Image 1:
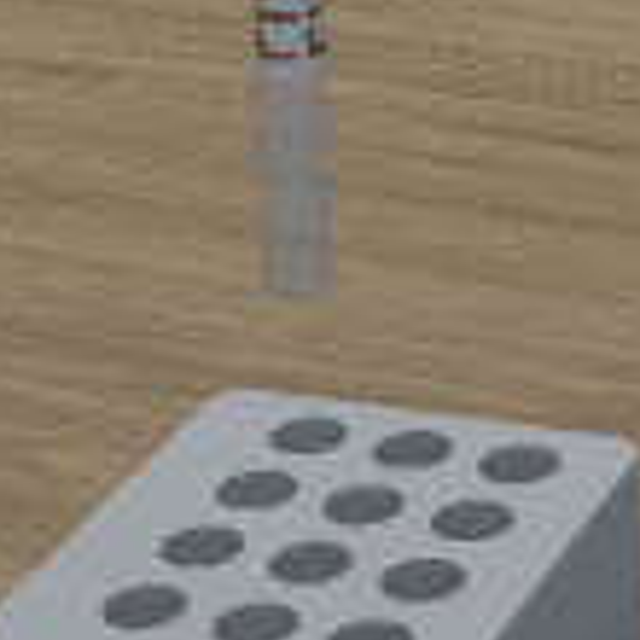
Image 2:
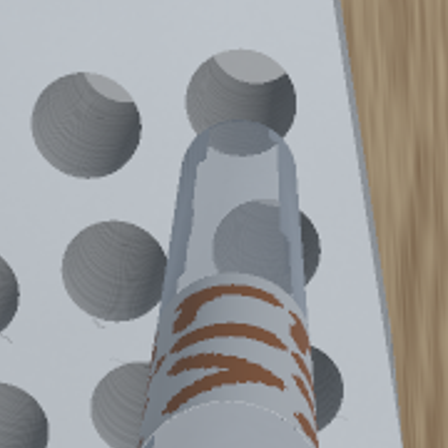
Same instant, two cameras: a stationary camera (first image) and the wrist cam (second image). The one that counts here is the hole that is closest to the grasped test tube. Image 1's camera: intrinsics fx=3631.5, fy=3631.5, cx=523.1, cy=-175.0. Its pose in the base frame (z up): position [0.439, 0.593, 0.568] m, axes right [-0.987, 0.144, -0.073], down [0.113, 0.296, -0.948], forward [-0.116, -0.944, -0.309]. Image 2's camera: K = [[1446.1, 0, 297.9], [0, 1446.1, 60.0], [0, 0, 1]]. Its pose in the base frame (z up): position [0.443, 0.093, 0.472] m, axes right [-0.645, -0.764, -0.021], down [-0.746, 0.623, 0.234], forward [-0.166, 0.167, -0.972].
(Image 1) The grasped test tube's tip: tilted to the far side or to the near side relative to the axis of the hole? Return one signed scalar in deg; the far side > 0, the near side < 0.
-1

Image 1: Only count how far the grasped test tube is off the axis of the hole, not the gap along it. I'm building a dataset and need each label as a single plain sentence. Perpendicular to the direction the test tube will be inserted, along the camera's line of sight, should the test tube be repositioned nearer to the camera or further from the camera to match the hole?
It should be repositioned nearer to the camera.
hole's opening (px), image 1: (308, 435)
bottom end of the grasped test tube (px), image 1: (298, 288)
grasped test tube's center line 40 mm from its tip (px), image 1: (287, 20)
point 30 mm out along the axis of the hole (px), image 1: (289, 243)
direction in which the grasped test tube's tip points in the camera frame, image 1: [0.02, 0.96, 0.28]
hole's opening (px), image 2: (241, 103)
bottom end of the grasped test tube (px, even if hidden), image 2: (238, 170)
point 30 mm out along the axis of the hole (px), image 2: (219, 198)
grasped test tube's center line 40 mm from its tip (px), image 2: (230, 389)
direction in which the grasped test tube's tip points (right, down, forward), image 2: [-0.03, -0.26, 0.96]
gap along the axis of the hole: 23 mm
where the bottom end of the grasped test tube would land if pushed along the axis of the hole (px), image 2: (252, 103)
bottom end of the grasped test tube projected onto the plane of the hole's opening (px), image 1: (313, 432)

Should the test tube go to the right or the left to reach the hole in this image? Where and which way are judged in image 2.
The left

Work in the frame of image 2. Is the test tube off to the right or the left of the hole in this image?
The right
